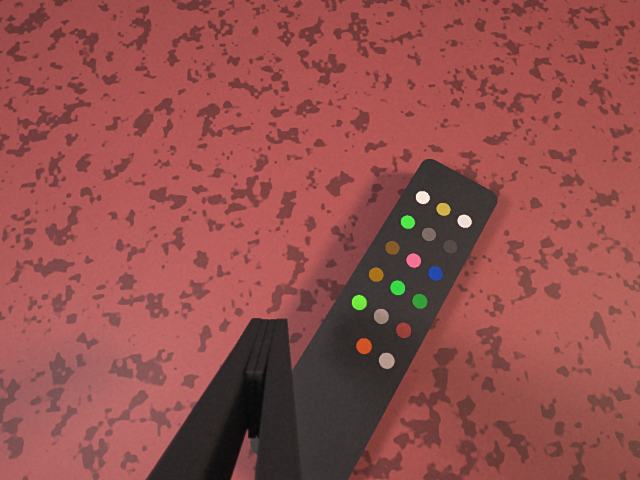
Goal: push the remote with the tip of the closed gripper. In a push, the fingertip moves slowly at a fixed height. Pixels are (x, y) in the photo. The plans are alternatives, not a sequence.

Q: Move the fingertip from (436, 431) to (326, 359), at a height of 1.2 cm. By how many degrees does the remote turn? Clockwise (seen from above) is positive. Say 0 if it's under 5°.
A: 26

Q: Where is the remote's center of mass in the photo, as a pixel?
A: (382, 311)

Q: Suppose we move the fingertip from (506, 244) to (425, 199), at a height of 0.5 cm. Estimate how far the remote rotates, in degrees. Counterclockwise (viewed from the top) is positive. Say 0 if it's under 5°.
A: 21

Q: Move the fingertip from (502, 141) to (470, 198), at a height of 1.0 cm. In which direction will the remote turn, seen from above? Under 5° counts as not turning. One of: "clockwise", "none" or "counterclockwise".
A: none

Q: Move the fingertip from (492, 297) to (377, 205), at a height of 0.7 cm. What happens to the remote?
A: It slides, and turns counterclockwise by about 35° (seen from above).

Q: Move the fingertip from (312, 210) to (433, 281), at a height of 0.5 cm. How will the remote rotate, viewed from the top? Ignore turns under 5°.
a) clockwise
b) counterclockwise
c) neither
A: a
